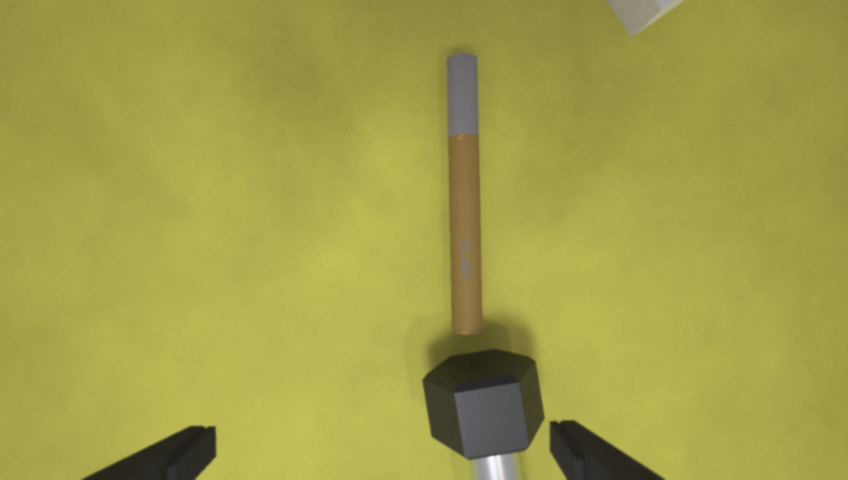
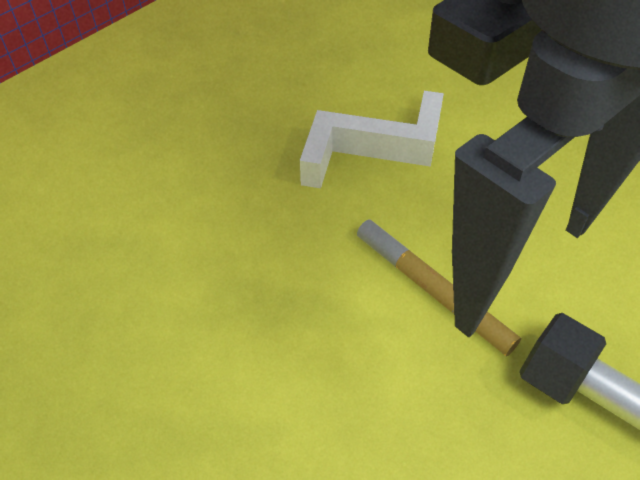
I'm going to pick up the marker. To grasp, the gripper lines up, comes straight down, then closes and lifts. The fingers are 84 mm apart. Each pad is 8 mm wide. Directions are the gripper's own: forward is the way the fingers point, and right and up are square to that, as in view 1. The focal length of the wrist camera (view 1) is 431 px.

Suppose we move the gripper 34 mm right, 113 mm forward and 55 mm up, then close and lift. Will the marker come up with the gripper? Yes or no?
Yes
